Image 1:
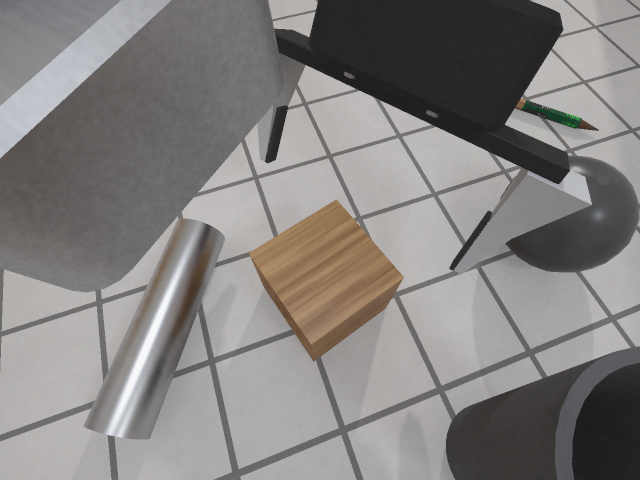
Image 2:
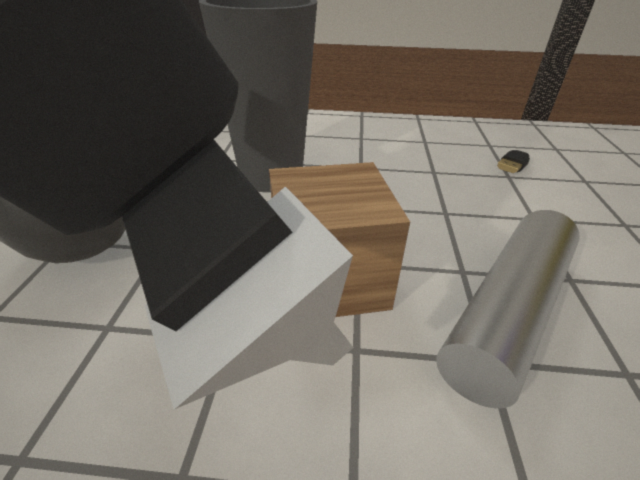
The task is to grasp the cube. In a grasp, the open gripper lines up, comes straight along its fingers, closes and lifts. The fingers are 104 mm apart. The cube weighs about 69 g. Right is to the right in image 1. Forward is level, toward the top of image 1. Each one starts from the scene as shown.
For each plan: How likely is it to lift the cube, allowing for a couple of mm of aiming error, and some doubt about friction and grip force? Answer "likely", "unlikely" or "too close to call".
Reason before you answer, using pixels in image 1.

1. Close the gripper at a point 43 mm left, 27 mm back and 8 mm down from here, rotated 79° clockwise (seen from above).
Open fingertips: (210, 372) and (311, 185)
Their height above the table: 33 mm
Way in: clear.
The fingers overlap it by 20 mm from their tips.
They meet a corner or a slope.
That's too steep for friction to hold.
Answer: unlikely

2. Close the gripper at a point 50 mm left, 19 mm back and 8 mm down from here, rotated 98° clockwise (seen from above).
Open fingertips: (166, 328) and (323, 186)
Their height above the table: 33 mm
Way in: clear.
The fingers overlap it by 20 mm from their tips.
They meet a corner or a slope.
That's too steep for friction to hold.
Answer: unlikely

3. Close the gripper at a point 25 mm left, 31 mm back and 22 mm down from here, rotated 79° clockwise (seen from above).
Open fingertips: (255, 384) and (343, 205)
Their height above the table: 19 mm
Way in: clear.
The fingers overlap it by 37 mm from their tips.
Width at the pads: 64 mm
Once gripped, the pads press on it head-on.
Weight: about 69 g
Center of mass: (324, 283)
The pads can hold that.
Answer: likely

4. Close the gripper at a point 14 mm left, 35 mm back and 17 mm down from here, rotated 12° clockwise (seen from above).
Open fingertips: (260, 221) and (404, 369)
Their height above the table: 24 mm
Way in: clear.
The fingers overlap it by 31 mm from their tips.
Width at the pads: 50 mm
Once gripped, the pads press on it about 5° from head-on.
Weight: about 69 g
Center of mass: (324, 283)
The pads can hold that.
Answer: likely
